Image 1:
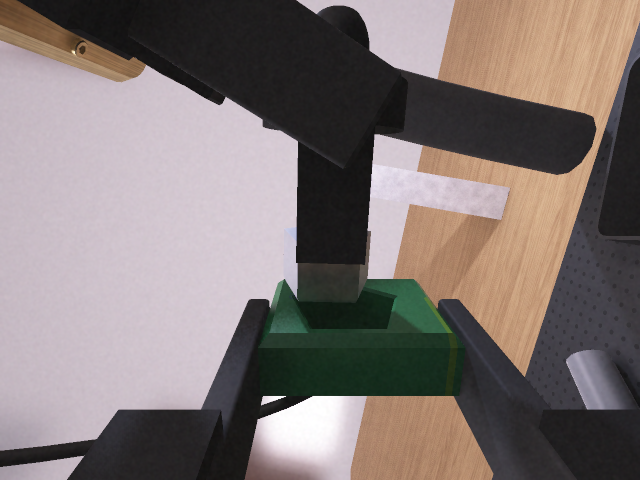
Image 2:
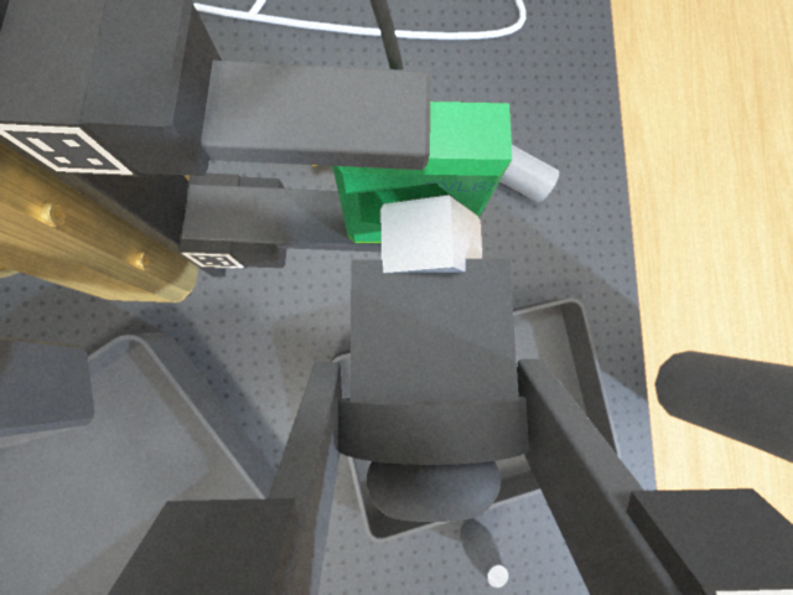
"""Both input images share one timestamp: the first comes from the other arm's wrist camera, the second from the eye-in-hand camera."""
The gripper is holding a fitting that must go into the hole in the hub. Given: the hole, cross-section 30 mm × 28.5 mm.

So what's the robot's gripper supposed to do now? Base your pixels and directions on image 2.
Swing the fitting's tail end 2° nearer to the camera, pivoting on its tip. Shift the fitting 4 mm to the left and 5 mm further from the camera. Then push it straight in.
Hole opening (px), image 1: (345, 303)
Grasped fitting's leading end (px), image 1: (325, 286)
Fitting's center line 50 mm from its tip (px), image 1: (333, 104)
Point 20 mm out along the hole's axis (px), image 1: (347, 236)
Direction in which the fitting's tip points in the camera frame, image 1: [-0.03, 0.97, 0.26]
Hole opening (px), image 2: (408, 211)
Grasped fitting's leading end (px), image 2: (425, 216)
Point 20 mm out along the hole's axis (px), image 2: (409, 286)
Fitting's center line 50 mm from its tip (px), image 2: (431, 426)
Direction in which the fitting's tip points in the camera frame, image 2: [-0.01, -0.98, 0.17]
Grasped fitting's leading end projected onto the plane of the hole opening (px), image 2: (425, 202)
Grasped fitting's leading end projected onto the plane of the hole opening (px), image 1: (325, 297)

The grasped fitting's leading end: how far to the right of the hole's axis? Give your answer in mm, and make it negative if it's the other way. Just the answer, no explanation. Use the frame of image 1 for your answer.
-6

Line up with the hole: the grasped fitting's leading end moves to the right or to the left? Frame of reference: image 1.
Right

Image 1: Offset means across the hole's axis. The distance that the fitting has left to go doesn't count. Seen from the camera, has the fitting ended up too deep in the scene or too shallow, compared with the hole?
Too deep

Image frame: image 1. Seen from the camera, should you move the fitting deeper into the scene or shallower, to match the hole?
Shallower
